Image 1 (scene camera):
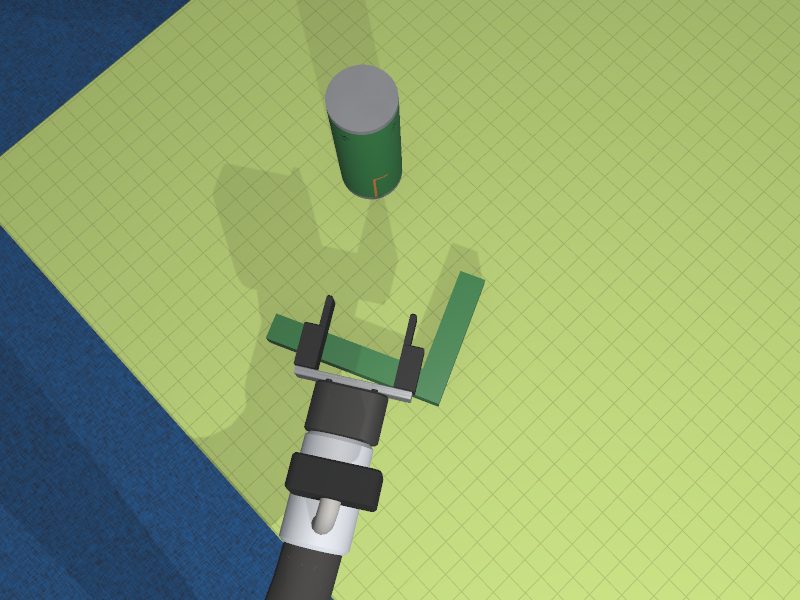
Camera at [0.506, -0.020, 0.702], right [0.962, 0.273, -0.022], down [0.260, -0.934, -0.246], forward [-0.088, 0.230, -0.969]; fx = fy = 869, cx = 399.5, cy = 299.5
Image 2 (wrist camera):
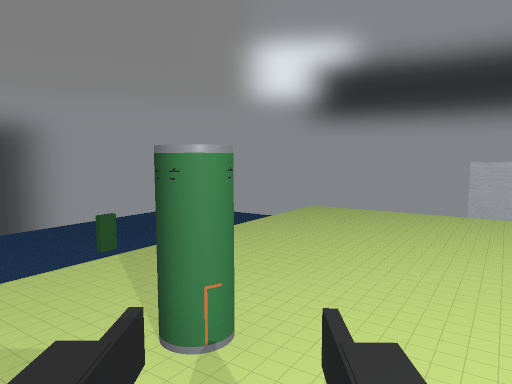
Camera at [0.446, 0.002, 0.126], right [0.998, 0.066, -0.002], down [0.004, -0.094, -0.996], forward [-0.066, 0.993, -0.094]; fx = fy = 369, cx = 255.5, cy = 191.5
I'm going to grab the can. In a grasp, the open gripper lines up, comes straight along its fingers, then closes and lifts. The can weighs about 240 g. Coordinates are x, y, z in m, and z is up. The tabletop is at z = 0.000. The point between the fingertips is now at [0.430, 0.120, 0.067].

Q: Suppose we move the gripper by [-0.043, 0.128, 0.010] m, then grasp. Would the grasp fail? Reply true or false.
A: false

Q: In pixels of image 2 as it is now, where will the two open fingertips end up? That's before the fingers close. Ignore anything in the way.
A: [151, 229] and [237, 229]

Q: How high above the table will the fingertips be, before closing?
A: 0.077 m

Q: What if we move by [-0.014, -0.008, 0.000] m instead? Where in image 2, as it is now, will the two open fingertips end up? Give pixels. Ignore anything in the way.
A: [92, 344] and [278, 346]
